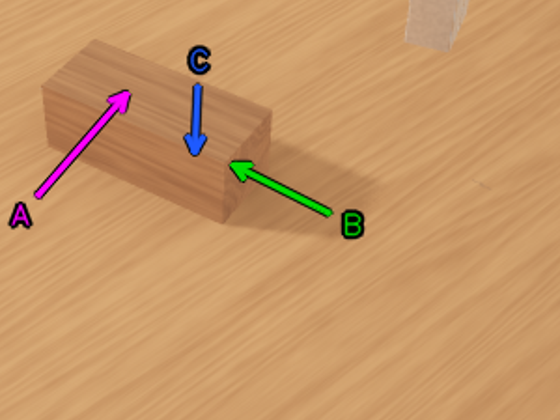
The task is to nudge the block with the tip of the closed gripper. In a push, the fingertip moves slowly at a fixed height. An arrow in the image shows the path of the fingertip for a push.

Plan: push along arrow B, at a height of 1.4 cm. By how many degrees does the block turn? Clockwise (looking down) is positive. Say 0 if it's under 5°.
0

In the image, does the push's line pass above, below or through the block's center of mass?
Through it

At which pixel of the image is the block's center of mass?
(156, 128)

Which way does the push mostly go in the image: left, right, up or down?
left

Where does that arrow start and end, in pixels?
From (328, 212) to (233, 165)
